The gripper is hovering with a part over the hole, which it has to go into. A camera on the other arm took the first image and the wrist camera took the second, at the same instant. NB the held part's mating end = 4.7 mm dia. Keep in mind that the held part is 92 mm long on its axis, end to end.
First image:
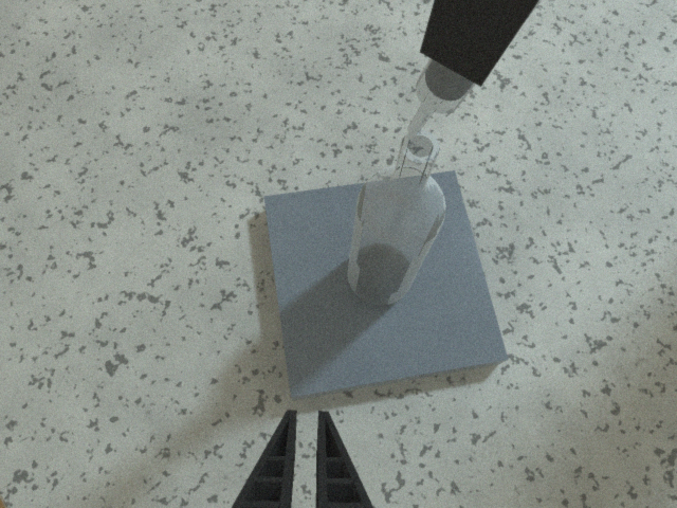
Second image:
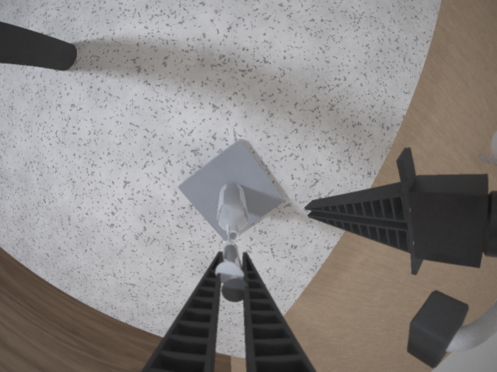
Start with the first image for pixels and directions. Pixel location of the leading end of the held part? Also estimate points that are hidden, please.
(413, 129)

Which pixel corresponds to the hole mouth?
(420, 146)

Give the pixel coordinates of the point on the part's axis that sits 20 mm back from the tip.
(436, 95)

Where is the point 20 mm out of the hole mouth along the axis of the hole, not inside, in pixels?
(433, 105)

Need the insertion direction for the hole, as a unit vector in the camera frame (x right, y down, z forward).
[-0.04, 0.35, 0.94]

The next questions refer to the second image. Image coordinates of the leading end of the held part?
(228, 240)

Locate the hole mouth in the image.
(233, 236)

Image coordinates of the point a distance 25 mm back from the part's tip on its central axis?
(230, 250)

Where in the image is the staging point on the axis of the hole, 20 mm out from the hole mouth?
(233, 247)

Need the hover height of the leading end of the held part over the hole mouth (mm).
0.5

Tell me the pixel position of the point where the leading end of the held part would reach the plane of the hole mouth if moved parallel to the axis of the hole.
(228, 240)

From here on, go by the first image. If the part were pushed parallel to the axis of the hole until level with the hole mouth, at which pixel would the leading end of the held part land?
(413, 130)

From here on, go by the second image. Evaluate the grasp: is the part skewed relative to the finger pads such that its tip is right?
no

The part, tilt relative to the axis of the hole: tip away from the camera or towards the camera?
away

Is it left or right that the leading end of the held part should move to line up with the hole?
right

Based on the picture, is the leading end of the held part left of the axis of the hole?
yes

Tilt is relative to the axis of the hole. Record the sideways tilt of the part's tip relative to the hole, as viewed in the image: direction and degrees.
Left, 2.4°

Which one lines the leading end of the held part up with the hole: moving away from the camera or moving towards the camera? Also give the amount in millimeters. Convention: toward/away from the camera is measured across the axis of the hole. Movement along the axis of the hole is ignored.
4.4 mm towards

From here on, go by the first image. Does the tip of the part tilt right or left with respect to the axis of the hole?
left
